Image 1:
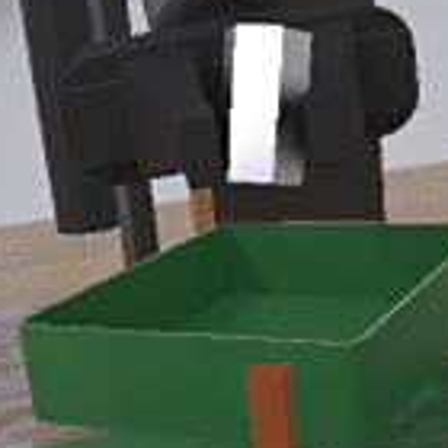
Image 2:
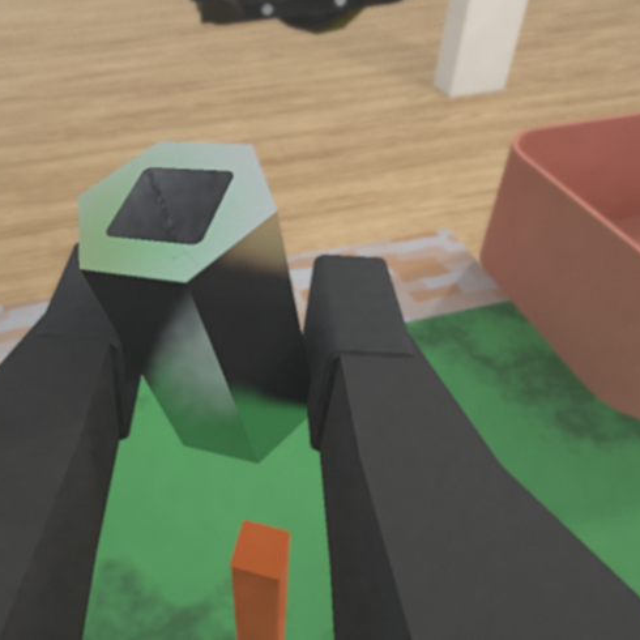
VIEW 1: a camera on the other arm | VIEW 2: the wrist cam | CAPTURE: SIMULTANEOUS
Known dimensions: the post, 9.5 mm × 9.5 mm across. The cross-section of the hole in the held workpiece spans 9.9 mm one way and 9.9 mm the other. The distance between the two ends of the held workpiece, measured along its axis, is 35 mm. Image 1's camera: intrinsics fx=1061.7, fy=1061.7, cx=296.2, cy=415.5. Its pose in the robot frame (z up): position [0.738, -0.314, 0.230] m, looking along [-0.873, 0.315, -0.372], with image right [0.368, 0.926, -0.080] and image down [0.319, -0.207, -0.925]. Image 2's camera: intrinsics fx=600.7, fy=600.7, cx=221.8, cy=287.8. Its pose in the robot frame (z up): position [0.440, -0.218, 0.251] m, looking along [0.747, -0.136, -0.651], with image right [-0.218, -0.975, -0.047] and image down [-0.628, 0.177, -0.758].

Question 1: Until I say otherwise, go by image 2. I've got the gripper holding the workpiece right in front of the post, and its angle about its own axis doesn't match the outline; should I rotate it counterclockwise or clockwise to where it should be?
Rotate it 3.5° counterclockwise.
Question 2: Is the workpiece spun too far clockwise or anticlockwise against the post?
clockwise
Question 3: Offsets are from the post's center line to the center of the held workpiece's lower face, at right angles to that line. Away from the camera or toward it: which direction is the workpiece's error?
Toward the camera.
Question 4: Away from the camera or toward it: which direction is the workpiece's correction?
Away from the camera.
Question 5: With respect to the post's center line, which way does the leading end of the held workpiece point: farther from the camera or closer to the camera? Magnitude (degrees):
farther, 8.3 degrees
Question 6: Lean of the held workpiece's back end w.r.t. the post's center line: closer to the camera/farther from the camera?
closer
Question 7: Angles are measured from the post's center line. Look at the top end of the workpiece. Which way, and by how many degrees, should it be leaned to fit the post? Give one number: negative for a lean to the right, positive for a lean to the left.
-9.7°
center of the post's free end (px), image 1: (268, 370)
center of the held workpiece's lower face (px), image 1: (259, 183)
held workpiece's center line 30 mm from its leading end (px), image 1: (267, 54)
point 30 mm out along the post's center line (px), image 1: (257, 256)
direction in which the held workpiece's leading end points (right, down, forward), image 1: [-0.07, 0.97, 0.21]
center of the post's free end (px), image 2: (260, 548)
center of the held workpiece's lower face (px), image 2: (242, 394)
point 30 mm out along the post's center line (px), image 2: (259, 457)
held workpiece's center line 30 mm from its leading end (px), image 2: (184, 240)
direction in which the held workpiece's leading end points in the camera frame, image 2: [0.22, 0.64, 0.74]
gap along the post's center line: 47.5 mm
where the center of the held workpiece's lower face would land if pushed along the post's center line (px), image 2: (248, 557)
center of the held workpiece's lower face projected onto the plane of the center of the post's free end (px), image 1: (276, 367)
